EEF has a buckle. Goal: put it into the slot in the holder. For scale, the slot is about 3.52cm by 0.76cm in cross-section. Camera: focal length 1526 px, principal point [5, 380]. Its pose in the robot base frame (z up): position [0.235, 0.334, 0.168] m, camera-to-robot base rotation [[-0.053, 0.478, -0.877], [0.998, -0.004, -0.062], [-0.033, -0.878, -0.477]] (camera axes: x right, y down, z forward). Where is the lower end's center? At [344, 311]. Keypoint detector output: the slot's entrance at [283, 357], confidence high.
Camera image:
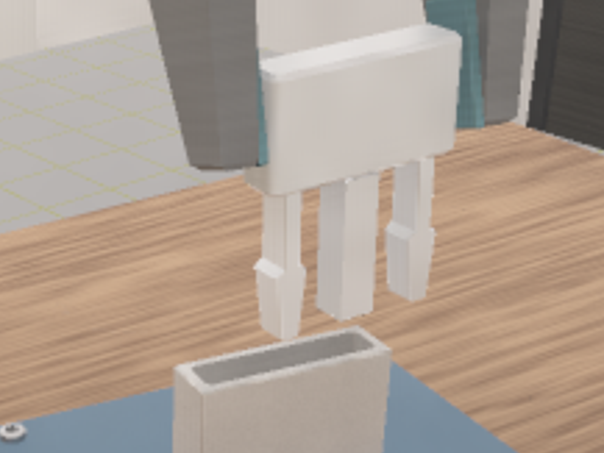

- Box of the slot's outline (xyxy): [188, 330, 377, 385]
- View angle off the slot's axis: 63°
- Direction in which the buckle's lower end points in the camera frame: [0.07, 0.88, 0.47]
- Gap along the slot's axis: 11 mm
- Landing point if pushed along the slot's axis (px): [339, 368]
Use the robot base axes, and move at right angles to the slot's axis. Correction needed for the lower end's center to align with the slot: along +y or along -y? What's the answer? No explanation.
-y
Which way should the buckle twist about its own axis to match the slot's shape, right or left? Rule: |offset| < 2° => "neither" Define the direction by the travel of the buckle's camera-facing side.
Left
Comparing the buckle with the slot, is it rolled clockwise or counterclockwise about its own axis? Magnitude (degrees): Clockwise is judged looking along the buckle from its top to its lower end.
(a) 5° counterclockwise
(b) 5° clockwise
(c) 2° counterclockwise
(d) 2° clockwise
a
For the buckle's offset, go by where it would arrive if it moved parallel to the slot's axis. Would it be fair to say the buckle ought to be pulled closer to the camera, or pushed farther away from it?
pushed
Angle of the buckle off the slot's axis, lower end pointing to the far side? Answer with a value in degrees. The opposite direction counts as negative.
0
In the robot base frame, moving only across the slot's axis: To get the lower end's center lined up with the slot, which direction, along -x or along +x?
-x
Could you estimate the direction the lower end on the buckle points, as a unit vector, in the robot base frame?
[0.01, 0.03, -1.00]
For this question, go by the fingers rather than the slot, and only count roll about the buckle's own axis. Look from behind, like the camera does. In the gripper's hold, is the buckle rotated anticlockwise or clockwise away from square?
It's rotated anticlockwise by 5 degrees.
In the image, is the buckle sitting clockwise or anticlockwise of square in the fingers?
anticlockwise
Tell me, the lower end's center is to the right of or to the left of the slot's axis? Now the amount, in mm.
Right, 10 mm
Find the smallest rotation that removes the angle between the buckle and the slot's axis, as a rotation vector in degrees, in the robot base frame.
[-2, 0, 0]
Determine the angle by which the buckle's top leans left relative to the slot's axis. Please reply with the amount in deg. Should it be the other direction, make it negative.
+2
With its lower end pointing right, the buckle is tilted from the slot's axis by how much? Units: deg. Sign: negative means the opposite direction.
+2
